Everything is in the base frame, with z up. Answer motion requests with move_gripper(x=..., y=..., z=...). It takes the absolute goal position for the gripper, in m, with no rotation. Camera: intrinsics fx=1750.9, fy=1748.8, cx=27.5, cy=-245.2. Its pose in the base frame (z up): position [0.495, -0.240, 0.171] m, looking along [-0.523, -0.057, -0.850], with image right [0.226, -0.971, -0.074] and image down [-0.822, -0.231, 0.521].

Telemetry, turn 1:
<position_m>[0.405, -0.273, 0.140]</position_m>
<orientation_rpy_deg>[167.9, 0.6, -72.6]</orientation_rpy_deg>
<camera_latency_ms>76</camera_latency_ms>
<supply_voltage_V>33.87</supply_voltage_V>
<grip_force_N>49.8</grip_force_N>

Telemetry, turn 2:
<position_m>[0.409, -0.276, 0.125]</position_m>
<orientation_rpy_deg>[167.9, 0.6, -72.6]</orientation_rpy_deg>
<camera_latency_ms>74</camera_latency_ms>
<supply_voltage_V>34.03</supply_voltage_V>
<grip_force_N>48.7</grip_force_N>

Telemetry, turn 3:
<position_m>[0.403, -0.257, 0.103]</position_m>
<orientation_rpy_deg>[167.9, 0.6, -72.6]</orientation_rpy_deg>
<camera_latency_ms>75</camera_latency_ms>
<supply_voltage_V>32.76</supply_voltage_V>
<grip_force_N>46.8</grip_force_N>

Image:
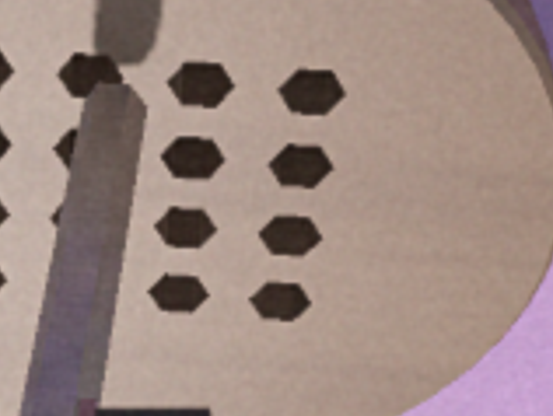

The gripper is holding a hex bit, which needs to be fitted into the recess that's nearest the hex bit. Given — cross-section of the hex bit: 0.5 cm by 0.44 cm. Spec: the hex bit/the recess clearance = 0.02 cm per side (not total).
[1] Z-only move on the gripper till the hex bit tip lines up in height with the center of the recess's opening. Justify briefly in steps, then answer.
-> Now at [0.403, -0.257, 0.103]
Move by [0.000, 0.000, -0.003]
x: 0.403 + 0.000 = 0.403
y: -0.257 + 0.000 = -0.257
z: 0.103 - 0.003 = 0.100
Answer: move_gripper(x=0.403, y=-0.257, z=0.100)
